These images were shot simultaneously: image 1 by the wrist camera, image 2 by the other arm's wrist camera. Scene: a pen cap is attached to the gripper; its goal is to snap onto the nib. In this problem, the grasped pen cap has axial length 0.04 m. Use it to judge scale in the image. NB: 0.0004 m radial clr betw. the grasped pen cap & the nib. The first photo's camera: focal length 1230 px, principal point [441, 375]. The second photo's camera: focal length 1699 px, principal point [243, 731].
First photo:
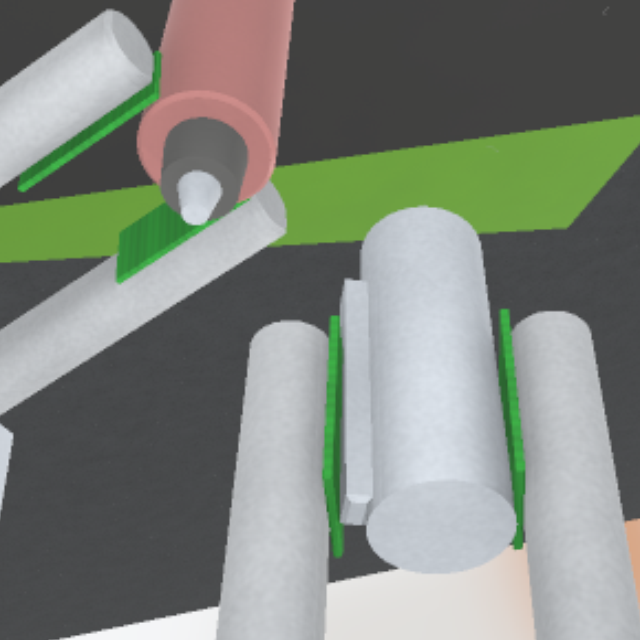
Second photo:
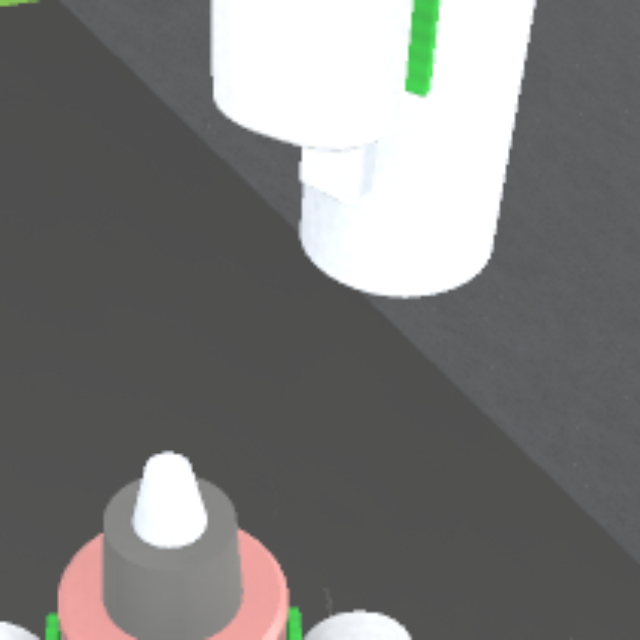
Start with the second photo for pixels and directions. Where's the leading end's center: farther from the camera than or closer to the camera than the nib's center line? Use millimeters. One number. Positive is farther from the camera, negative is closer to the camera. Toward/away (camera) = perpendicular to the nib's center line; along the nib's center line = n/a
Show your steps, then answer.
The second photo: leading end at [395, 239], nib at [167, 468]
The first photo: leading end at [421, 253], nib at [195, 214]
Let g be the gap along the axis, d the offset away from the second photo's camera, and s the offset to the right in the second photo
s ≈ 15.4 mm
In the second photo it looks 16.0 mm out along the axis: 0.71 g + 0.7 d - 0.07 s = 16.0
In the first photo it looks -0.8 mm out along the axis: 0.61 g - 0.54 d + 0.58 s = -0.8
Solving: g = 3.0 mm, d = 21.4 mm
Answer: 21.4
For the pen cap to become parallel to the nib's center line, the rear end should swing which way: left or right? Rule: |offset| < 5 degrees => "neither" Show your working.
Leading end at [395, 239]
10 mm back along its center line: [410, 115]
If it were straight, that would be at [407, 117]
The difference has a component of 3.2 px right
At about 14.65 px/mm, that's 3.2 / 14.65 = 0.2 mm
Its rear end leans asin(0.2 / 10) = 1° that way, so its leading end points left
Answer: neither
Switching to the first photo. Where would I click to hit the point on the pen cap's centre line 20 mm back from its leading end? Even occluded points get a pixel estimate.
[430, 374]
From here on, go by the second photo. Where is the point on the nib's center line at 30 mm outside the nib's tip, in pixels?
[151, 59]
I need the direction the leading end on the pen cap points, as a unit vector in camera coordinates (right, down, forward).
[-0.03, 0.61, 0.79]
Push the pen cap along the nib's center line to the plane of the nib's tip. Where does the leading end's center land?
[392, 272]
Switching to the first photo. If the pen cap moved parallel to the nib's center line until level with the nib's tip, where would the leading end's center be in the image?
[420, 237]
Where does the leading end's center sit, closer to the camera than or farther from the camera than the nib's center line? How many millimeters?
0.5 mm farther
